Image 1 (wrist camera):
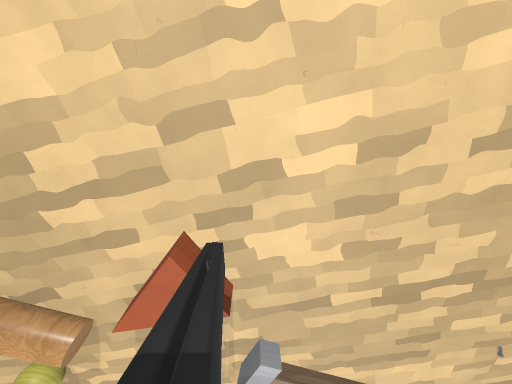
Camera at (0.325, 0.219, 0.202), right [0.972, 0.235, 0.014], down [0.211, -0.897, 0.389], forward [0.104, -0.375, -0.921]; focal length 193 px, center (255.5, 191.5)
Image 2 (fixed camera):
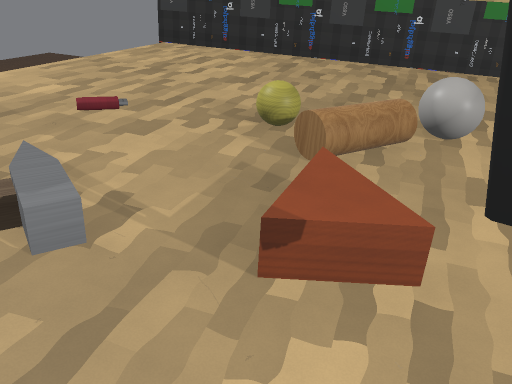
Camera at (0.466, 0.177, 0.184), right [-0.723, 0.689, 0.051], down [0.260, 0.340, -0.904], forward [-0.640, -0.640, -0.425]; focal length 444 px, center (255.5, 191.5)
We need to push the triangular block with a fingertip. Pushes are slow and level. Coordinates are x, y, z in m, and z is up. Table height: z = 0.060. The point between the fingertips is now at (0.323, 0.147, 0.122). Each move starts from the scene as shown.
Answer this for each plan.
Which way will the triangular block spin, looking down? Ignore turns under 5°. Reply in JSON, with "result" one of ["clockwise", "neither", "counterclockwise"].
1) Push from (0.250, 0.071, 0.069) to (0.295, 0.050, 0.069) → {"result": "counterclockwise"}
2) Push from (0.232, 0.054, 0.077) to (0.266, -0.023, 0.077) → {"result": "counterclockwise"}
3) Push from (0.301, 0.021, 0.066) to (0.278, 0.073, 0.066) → {"result": "clockwise"}
